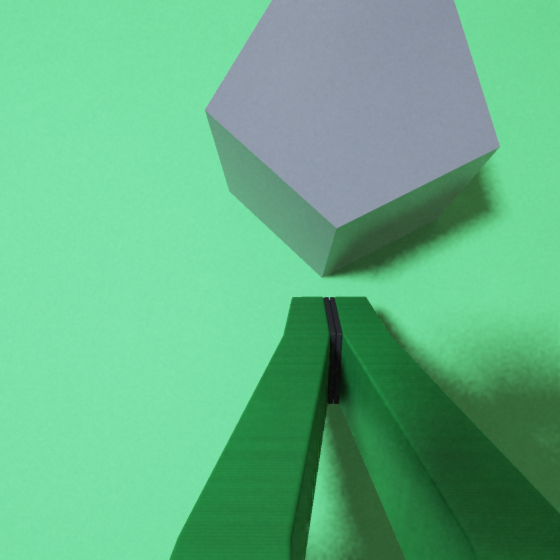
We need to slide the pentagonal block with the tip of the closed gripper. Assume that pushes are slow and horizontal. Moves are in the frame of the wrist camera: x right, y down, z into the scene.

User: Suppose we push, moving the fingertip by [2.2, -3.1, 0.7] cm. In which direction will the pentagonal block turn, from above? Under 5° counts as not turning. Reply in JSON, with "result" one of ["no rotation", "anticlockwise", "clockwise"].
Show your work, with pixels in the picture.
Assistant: The push goes from [328, 329] to [408, 211].
In the picture, it goes mostly up.
The center of mass is at [343, 138]. Projected to the push's height, it's at [340, 153].
The push's line passes right of the center of mass.
Pushing up, right of the center of mass, turns it counterclockwise.
Answer: {"result": "anticlockwise"}

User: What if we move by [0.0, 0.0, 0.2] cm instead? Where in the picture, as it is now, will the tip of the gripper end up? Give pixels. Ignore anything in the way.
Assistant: [327, 328]

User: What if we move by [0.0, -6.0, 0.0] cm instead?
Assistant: [328, 93]
